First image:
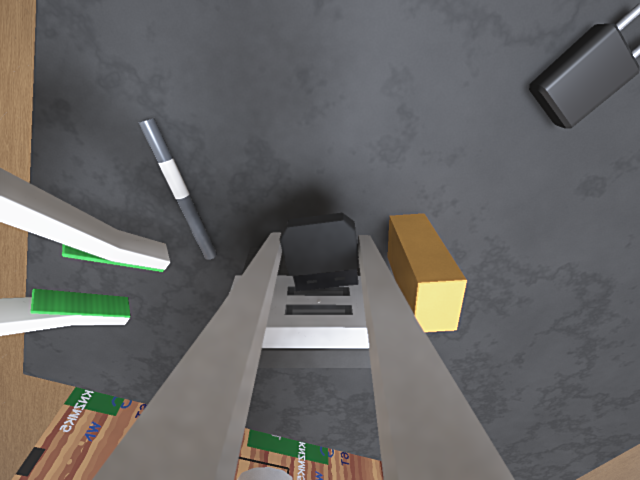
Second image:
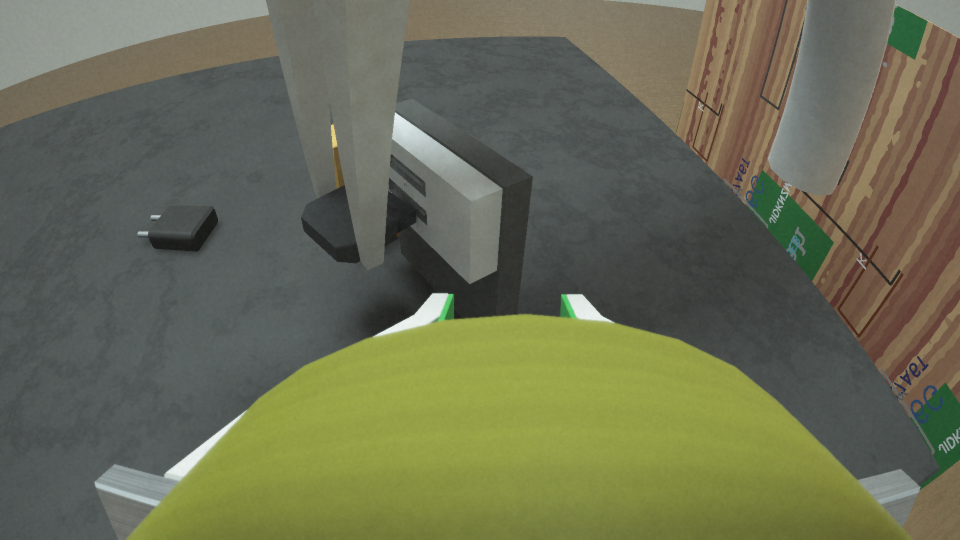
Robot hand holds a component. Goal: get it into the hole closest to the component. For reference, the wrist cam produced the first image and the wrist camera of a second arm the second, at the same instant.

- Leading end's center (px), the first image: (327, 284)
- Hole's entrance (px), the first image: (318, 291)
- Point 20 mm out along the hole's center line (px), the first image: (319, 261)
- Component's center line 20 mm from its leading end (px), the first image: (321, 254)
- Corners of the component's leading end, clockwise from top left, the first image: (297, 283), (357, 276), (358, 284), (296, 291)
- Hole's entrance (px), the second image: (406, 200)
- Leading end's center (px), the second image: (392, 199)
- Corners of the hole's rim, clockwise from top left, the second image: (387, 176), (426, 211), (427, 226), (389, 190)
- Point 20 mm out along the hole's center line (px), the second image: (367, 215)
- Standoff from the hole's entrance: 4.9 mm
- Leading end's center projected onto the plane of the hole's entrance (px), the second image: (401, 195)
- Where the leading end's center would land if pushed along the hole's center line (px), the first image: (327, 291)
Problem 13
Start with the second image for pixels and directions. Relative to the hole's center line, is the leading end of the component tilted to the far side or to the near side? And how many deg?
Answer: 8° to the far side
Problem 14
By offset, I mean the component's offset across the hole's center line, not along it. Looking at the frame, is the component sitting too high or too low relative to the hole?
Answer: Too high
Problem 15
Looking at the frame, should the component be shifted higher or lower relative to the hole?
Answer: Lower
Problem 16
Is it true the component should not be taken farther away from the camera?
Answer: Yes
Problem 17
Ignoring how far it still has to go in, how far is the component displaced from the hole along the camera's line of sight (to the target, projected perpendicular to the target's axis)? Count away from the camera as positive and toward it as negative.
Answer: +3.9 mm
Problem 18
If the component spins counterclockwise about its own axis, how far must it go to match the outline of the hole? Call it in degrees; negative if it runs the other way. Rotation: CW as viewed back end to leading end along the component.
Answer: 2
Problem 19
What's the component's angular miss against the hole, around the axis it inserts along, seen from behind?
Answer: 2 degrees clockwise
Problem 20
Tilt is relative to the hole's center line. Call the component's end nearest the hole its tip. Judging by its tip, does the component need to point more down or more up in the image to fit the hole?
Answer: down
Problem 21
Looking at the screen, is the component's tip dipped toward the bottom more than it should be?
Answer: No
